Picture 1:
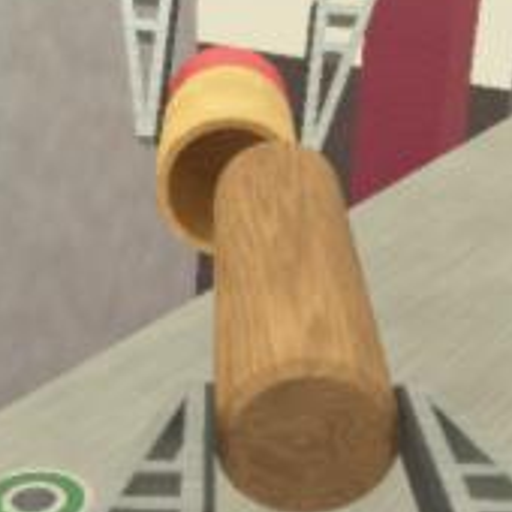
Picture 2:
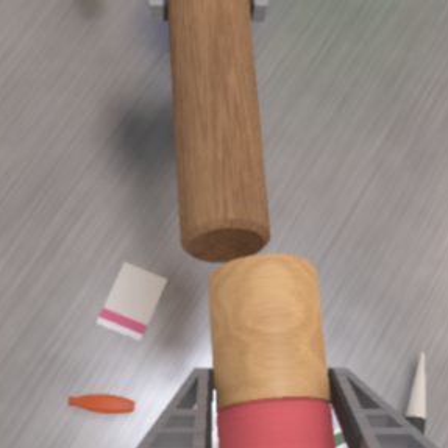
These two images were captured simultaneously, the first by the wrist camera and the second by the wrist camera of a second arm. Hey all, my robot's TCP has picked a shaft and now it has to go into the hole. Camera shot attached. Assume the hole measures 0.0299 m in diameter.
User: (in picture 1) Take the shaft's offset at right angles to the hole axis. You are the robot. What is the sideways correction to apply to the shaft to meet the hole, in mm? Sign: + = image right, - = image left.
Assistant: -11.0 mm
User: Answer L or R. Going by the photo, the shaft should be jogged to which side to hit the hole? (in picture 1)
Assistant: L
